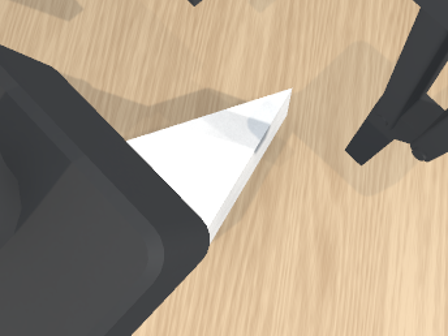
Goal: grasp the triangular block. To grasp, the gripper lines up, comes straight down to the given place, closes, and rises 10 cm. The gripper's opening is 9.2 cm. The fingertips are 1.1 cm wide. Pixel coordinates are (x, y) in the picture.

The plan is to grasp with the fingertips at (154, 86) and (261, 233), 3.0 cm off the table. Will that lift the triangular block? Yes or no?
Yes
